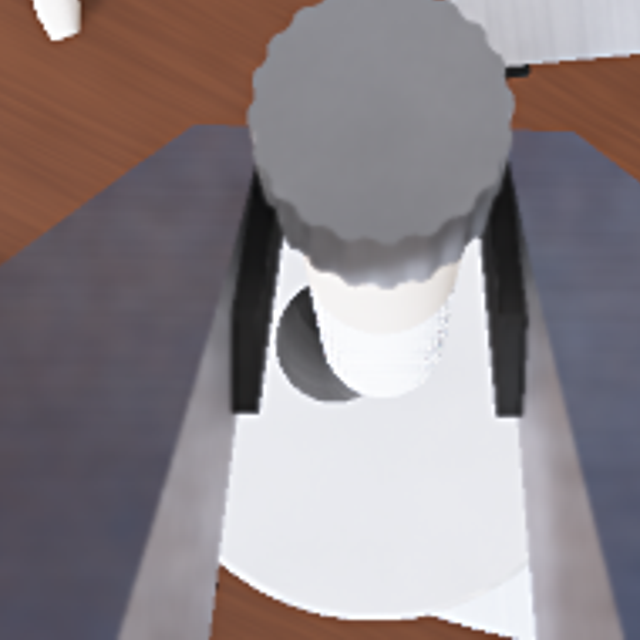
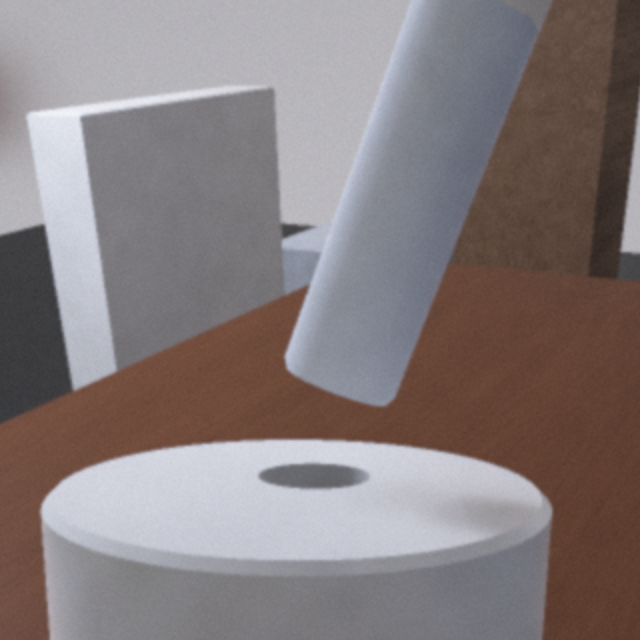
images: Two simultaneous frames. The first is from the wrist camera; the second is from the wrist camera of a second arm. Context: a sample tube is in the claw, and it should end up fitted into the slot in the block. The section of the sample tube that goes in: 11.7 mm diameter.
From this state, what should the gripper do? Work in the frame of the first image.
Tilt the sample tube's rear end 20° down in the image, pivoting on its leading end. Shift the sample tube 5.0 mm left and 2.6 mm down in the image. Then push it straight in.
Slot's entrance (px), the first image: [335, 340]
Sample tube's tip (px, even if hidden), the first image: [383, 333]
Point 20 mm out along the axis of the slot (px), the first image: [327, 384]
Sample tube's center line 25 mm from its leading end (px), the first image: [383, 282]
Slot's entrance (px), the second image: [314, 475]
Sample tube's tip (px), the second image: [336, 386]
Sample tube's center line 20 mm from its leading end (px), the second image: [411, 187]
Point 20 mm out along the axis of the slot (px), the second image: [315, 286]
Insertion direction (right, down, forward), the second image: [0.00, 0.97, 0.26]
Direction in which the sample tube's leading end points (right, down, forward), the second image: [-0.34, 0.90, 0.27]
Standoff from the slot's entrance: 10.4 mm
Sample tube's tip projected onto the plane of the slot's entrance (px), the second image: [335, 486]
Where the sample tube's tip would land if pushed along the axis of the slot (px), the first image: [383, 314]
